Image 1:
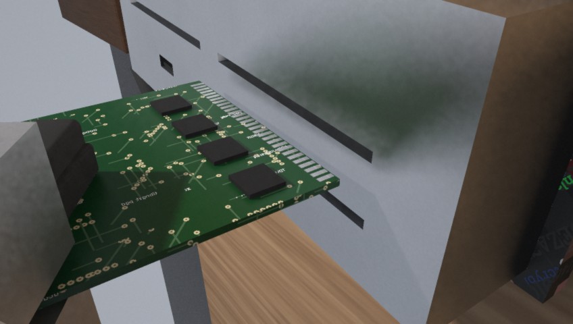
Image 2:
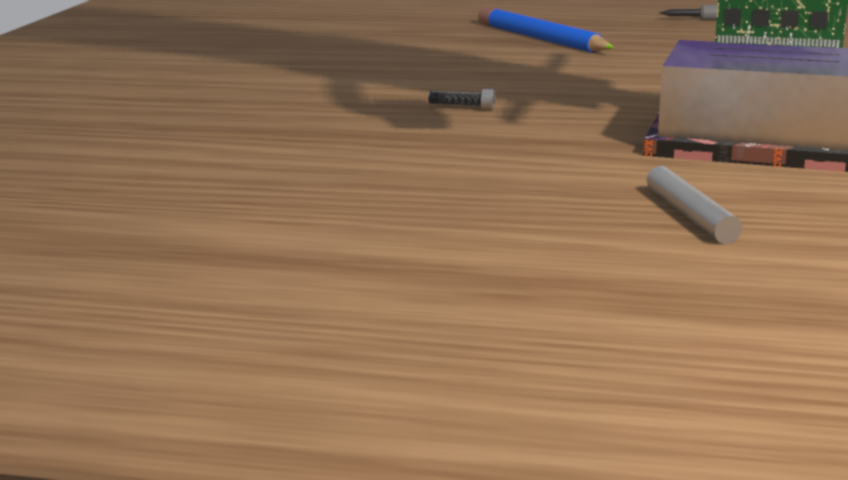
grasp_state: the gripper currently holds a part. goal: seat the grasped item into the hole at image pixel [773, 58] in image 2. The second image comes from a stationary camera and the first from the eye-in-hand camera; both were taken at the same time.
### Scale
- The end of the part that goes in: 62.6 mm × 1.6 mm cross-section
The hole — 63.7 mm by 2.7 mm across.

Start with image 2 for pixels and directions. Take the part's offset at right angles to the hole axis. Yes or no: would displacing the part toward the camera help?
Yes
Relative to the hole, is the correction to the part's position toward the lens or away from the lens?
Toward the lens
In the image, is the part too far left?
No
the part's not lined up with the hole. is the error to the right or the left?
to the right
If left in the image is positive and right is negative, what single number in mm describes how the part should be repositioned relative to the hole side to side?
+2 mm
